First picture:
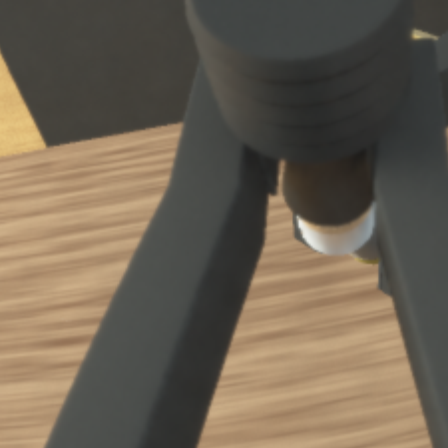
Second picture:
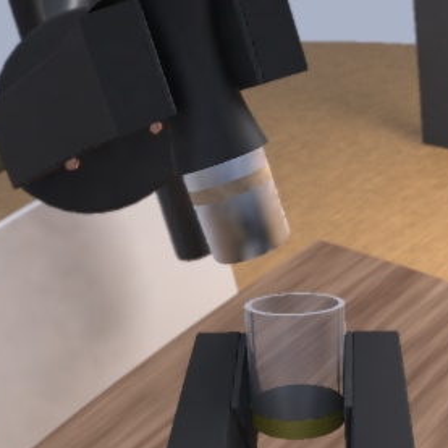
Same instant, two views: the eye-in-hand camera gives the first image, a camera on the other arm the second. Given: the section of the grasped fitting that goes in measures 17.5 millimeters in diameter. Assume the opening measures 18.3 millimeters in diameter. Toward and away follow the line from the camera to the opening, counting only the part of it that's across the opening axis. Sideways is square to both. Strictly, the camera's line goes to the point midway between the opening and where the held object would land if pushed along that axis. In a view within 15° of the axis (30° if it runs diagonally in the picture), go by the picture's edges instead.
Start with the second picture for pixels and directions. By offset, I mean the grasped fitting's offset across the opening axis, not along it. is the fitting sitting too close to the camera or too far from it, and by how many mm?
too far from the camera, 9 mm
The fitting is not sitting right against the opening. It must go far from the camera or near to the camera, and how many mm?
Near to the camera, by 9 mm.
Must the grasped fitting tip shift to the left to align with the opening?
no
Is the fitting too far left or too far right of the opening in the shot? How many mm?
Left, 9 mm
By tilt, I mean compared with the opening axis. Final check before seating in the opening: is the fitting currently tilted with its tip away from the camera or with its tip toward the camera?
It is tilted with its tip 11° away from the camera.
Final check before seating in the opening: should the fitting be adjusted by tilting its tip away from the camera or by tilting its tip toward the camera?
It should be adjusted by tilting its tip 11° toward the camera.
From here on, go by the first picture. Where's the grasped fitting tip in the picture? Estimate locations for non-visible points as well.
(337, 221)
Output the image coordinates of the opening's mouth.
(341, 196)
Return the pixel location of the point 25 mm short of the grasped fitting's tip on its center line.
(328, 172)
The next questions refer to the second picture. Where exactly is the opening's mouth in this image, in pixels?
(294, 303)
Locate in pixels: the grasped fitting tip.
(252, 246)
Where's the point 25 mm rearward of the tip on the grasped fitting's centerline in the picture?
(214, 138)
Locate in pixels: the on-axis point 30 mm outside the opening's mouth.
(291, 157)
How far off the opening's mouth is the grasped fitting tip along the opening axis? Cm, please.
1.1 cm
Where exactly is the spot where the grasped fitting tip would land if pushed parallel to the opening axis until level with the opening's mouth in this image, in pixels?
(254, 296)
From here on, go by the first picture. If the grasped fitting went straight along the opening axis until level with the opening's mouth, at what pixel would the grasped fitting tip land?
(354, 236)
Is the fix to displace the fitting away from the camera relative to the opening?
Yes
